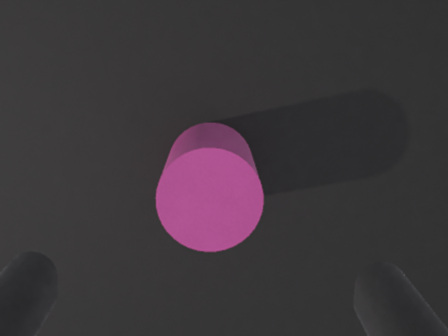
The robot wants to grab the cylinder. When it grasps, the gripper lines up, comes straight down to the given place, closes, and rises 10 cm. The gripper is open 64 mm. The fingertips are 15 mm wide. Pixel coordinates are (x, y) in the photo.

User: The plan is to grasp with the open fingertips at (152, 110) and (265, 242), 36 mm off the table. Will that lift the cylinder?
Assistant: Yes
